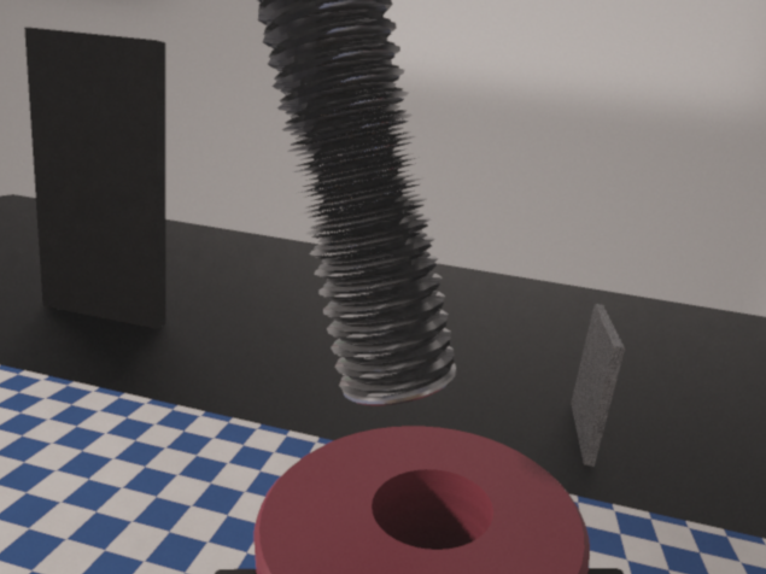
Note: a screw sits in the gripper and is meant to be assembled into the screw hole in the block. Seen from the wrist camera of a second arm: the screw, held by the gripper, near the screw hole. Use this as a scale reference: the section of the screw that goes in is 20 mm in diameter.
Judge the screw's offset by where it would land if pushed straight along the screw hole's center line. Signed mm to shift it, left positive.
-5.7 mm

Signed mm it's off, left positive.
5.7 mm

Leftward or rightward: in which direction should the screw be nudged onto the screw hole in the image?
Rightward

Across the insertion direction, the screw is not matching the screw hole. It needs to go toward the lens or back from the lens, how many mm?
Toward the lens, 2.8 mm.

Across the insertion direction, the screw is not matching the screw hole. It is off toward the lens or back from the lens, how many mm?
Back from the lens, 2.8 mm.

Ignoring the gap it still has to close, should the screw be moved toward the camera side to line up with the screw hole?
Yes

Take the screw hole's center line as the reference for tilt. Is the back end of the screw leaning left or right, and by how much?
Left, 11°

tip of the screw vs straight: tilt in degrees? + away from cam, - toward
-5°

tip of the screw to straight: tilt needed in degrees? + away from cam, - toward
+5°

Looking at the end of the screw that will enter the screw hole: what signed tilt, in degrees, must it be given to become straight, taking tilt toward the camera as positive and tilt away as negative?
-5°
